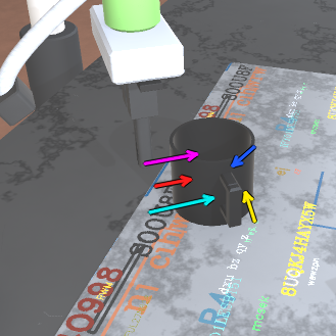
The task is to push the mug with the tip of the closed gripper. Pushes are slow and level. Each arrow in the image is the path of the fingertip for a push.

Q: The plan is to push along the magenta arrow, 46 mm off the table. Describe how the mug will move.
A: It slides, and turns clockwise by about 20° (seen from above).
